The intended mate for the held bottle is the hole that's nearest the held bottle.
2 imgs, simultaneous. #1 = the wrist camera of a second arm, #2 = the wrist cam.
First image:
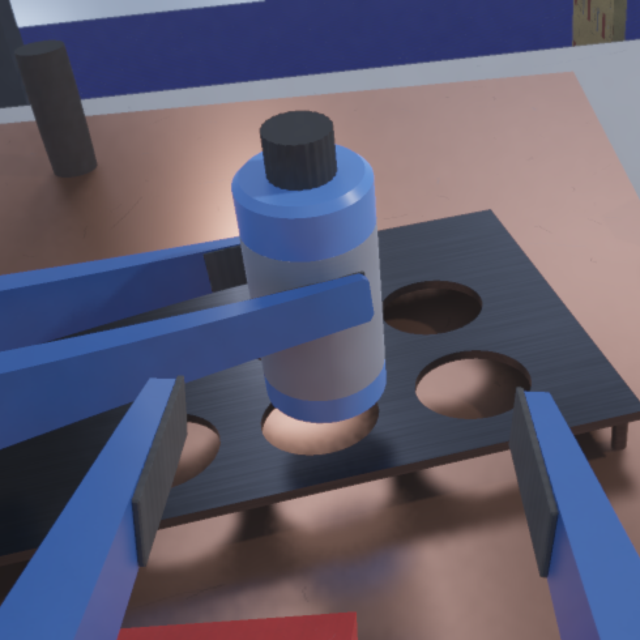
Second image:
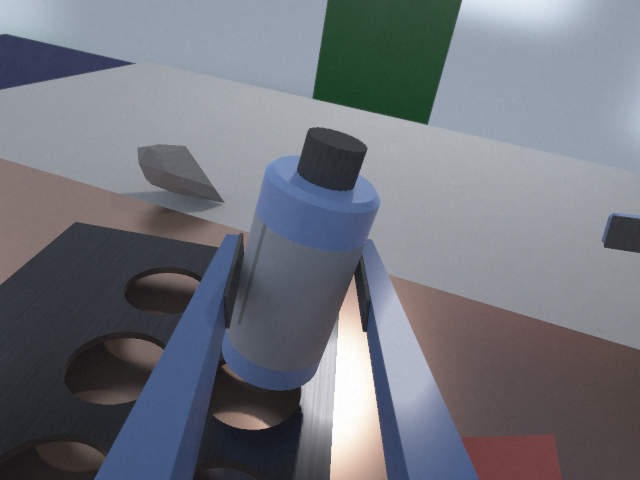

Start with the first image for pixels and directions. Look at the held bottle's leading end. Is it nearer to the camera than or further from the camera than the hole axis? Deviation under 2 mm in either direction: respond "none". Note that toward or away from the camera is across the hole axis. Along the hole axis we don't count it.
nearer
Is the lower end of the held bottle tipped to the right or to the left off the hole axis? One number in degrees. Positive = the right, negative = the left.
-1.6
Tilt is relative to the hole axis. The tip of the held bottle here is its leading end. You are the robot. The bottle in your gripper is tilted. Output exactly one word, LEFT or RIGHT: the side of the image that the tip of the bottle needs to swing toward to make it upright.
RIGHT
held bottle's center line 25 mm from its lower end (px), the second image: (286, 301)
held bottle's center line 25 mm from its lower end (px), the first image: (319, 320)
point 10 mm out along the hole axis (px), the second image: (254, 367)
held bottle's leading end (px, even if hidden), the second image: (269, 356)
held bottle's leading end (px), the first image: (326, 386)
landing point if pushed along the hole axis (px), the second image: (265, 383)
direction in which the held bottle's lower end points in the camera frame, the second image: [-0.28, 0.85, 0.45]
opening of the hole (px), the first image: (320, 416)
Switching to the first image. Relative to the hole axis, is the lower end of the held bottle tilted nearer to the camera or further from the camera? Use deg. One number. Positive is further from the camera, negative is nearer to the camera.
6.6
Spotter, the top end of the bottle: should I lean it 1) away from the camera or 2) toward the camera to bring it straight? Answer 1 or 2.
1
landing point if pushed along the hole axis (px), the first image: (332, 422)
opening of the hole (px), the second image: (252, 387)
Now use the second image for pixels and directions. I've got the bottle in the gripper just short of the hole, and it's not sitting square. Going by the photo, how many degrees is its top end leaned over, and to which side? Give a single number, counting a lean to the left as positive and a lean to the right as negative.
-6.8°
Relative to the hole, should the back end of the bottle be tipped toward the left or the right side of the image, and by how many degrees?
Toward the left side, 6.8 degrees
